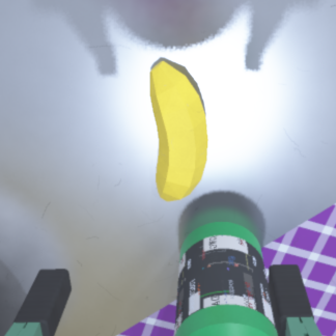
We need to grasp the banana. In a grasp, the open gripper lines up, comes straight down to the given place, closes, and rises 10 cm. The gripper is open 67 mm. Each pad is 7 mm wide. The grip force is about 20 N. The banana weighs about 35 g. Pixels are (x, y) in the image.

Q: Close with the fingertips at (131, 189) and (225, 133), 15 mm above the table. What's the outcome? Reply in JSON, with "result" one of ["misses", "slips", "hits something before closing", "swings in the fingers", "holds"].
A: {"result": "slips"}
